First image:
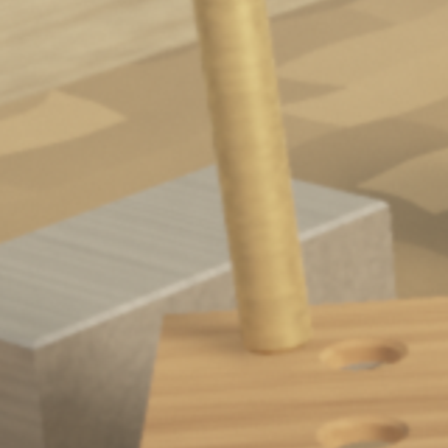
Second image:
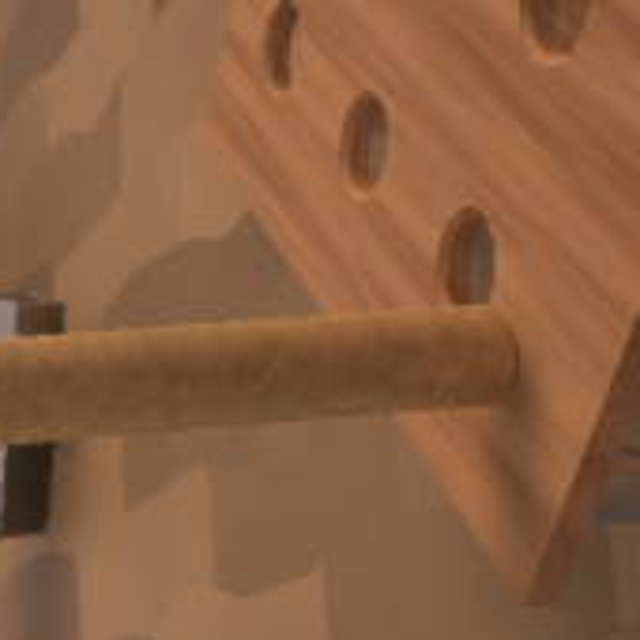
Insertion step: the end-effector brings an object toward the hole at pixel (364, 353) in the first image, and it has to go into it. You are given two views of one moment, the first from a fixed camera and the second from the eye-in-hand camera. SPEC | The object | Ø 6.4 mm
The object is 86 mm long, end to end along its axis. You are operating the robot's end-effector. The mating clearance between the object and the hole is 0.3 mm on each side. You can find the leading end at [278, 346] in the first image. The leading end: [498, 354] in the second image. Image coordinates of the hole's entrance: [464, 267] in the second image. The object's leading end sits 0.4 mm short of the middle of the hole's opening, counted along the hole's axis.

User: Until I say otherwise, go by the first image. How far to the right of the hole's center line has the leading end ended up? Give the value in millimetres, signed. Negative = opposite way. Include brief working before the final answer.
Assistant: Leading end at [278, 346], hole at [364, 353]
Gap along the axis ≈ 0.4 mm
Pushed straight in, it lands at [278, 350]
Its miss has a component of 84.9 px to the left
Scale that way ≈ 10.99 px/mm
Offset = 84.9 / 10.99 = 7.7 mm
Final answer: -7.7
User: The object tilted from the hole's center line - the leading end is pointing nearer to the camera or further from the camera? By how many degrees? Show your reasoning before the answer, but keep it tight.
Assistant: If it were straight, the object would be seen about 69° from end-on
It's seen about 74° from end-on
Its back end leans 74 - 69 = 5° further from the camera, so its leading end points nearer to the camera
Final answer: Nearer, 5°
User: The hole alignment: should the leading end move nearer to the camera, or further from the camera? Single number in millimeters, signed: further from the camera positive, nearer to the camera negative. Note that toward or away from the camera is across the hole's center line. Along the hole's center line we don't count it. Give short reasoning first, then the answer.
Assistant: The first image: leading end at [278, 346], hole at [364, 353]
The second image: leading end at [498, 354], hole at [464, 267]
Let g be the gap along the axis, d the offset away from the first image's camera, and s the offset to the right in the first image
s ≈ -7.7 mm
In the first image it looks 1.3 mm out along the axis: 0.93 g + 0.36 d = 1.3
In the second image it looks 5.4 mm across the axis (down is positive): 0.91 d - 0.41 s = 5.4
Solving: g = 0.4 mm, d = 2.5 mm
Final answer: -2.5
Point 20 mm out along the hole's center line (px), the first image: [348, 146]
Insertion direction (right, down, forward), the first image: [0.02, 0.94, 0.35]
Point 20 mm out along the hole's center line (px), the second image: [181, 251]
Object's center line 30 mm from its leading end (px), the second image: [49, 388]
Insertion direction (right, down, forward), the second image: [0.98, 0.04, 0.21]
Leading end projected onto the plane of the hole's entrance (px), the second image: [504, 354]
